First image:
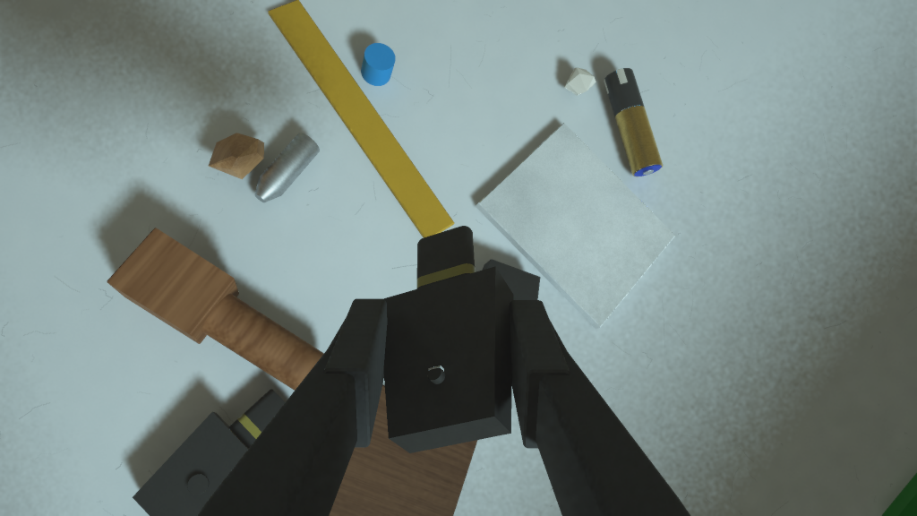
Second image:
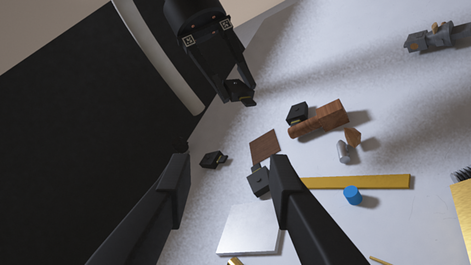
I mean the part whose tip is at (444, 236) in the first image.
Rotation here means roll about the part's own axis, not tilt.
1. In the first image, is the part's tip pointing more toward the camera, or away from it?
away

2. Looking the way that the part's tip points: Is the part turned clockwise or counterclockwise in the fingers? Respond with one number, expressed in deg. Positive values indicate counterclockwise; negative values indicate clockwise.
25
